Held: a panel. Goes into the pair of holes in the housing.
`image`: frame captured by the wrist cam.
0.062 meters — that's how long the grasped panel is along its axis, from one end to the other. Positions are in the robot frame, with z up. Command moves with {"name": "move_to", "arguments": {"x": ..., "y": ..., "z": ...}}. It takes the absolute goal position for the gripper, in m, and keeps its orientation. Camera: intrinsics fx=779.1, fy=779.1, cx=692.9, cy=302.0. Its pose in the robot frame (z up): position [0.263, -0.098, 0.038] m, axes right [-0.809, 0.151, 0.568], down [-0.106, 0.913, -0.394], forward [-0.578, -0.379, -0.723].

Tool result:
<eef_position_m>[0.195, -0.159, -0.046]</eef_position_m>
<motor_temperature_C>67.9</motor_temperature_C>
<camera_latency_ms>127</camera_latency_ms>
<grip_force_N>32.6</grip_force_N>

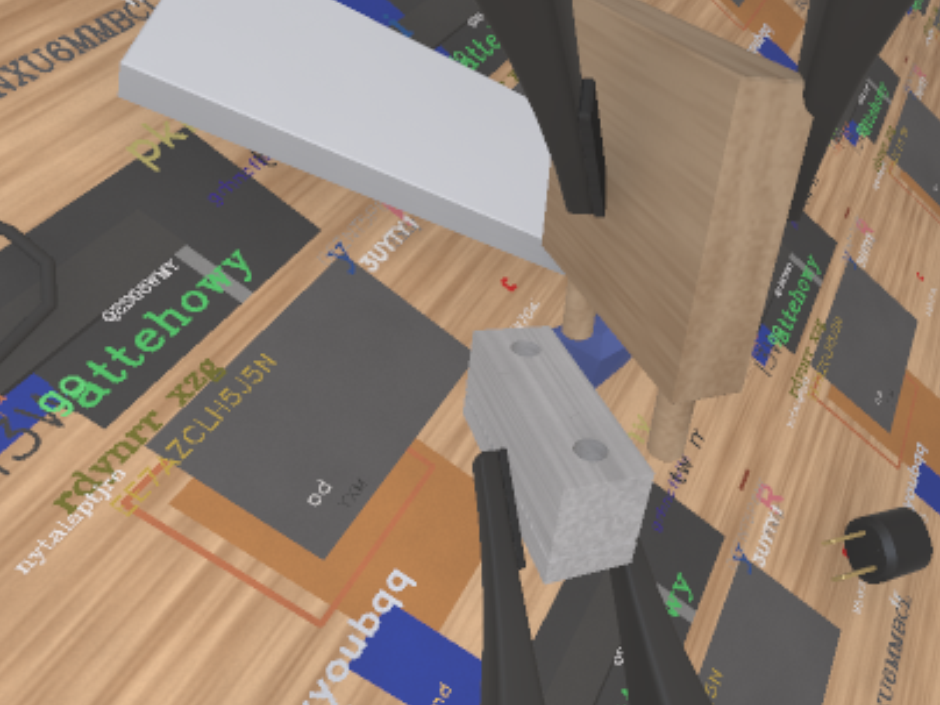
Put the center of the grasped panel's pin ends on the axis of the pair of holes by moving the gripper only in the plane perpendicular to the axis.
{"name": "move_to", "arguments": {"x": 0.196, "y": -0.176, "z": -0.060}}
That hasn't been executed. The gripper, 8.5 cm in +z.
{"name": "move_to", "arguments": {"x": 0.195, "y": -0.159, "z": 0.039}}
